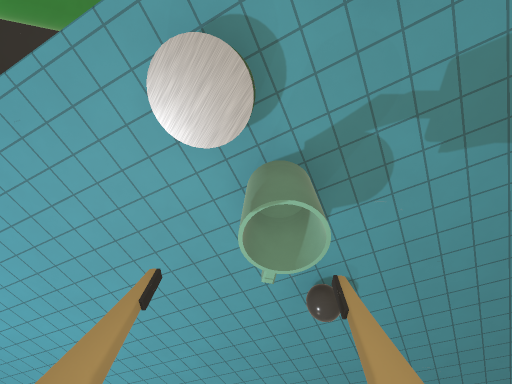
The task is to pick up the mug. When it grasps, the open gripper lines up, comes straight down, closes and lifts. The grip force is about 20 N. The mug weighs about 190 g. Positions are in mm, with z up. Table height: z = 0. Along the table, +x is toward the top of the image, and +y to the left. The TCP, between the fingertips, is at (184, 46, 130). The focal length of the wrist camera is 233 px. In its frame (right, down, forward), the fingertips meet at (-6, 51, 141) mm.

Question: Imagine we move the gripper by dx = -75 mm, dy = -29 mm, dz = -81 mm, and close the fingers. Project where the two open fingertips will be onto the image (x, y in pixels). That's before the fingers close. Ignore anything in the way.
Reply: (232, 267) and (330, 271)

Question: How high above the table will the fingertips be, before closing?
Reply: 50 mm

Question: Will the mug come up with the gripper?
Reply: No.

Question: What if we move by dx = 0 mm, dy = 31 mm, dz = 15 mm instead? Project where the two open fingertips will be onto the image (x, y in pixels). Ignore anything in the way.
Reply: (95, 290) and (280, 298)

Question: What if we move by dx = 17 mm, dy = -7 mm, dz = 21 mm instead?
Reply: (152, 280) and (364, 288)
